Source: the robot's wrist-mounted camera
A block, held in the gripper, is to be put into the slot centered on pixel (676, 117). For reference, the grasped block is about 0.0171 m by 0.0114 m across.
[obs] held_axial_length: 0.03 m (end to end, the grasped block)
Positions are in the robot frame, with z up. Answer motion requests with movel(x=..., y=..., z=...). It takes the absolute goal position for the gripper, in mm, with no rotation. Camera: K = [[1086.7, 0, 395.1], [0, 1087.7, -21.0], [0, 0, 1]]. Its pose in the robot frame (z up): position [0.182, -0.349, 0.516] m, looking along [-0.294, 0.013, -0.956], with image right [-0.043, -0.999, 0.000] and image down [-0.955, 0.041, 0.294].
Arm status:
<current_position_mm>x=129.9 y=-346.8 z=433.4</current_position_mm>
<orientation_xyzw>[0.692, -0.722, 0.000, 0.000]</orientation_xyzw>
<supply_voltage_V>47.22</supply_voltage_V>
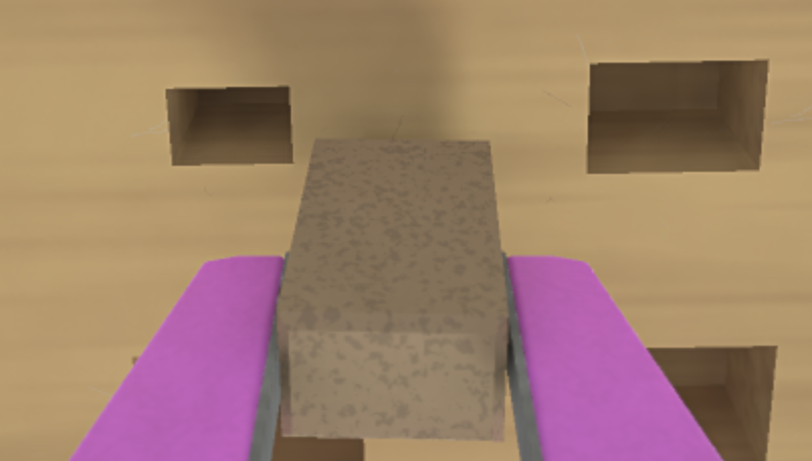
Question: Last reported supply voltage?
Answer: 47.22 V
